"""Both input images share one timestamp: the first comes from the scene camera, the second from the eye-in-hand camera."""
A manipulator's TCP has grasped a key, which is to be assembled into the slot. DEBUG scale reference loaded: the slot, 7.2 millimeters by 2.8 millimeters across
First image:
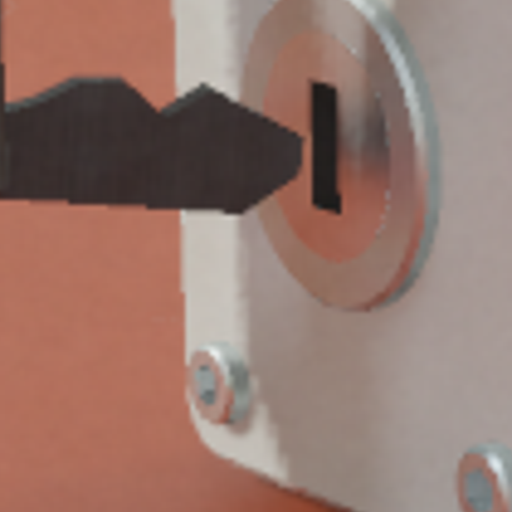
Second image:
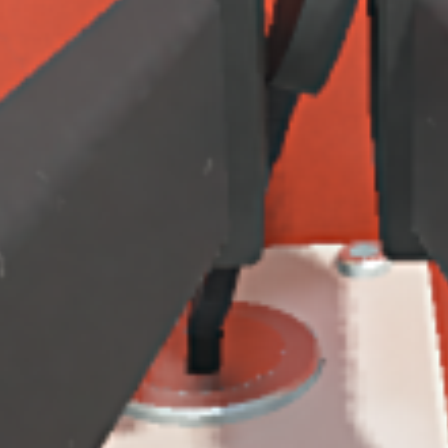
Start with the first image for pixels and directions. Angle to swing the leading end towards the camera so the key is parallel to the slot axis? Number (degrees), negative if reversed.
-17
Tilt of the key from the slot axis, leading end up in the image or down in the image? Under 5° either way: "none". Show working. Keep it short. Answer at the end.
Leading end at [297, 152]
10 mm back along its center line: [116, 140]
If it were straight, that would be at [138, 176]
The difference has a component of 39.3 px up in the image
At about 18.76 px/mm, that's 39.3 / 18.76 = 2.1 mm
Its tail end leans asin(2.1 / 10) = 12° that way, so its leading end points down in the image
So: Down
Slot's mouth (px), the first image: [325, 147]
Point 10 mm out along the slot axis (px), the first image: [168, 170]
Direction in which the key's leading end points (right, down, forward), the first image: [0.94, 0.05, 0.33]
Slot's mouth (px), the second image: [204, 352]
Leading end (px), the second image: [201, 330]
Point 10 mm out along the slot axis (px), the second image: [194, 239]
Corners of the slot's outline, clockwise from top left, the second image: [188, 331], [223, 330], [220, 373], [184, 375]
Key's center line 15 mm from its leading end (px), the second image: [251, 177]
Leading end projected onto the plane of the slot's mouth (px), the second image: [203, 351]
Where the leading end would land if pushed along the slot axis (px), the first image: [326, 148]
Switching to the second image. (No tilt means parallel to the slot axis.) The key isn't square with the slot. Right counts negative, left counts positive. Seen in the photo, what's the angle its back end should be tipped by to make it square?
19°
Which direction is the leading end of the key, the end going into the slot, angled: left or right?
left
